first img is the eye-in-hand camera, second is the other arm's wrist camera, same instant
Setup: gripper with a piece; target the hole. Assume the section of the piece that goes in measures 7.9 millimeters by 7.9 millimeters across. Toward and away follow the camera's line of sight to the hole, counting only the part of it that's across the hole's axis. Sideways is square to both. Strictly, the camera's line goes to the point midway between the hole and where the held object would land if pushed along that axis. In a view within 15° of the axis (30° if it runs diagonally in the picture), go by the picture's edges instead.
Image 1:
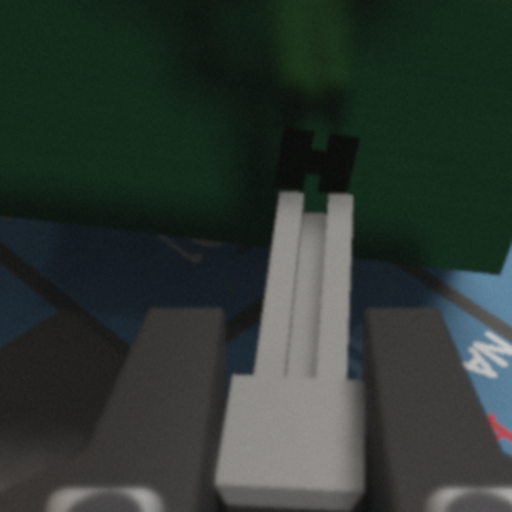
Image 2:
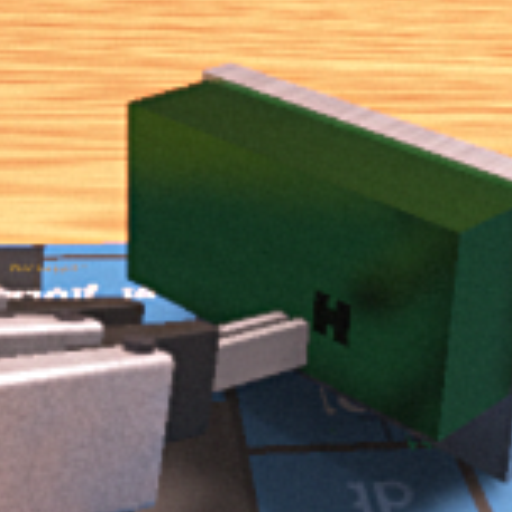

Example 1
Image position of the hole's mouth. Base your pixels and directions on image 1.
x=316, y=162

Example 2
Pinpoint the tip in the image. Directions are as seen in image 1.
x=315, y=223

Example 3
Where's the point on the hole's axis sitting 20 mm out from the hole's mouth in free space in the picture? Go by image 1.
x=316, y=280

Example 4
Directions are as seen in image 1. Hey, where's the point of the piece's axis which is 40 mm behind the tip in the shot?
x=292, y=497

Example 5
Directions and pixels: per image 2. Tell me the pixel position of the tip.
x=291, y=337

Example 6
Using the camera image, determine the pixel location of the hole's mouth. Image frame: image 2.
x=331, y=318

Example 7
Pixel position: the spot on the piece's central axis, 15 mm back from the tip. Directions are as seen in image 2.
x=230, y=354

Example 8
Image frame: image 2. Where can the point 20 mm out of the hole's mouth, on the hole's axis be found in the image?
x=258, y=354

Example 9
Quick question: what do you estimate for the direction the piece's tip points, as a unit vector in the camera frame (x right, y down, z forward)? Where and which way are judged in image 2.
[0.72, -0.09, 0.69]

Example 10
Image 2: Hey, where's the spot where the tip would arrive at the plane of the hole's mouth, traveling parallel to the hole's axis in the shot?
x=331, y=318

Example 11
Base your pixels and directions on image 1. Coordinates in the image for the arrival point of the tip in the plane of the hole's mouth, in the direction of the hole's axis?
x=315, y=162

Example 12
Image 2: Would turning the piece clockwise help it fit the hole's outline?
Yes.

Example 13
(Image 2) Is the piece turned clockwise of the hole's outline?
No.

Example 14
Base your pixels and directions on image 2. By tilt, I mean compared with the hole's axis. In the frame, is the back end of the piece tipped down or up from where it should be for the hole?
up

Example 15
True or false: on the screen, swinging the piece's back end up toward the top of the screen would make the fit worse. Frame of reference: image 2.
True
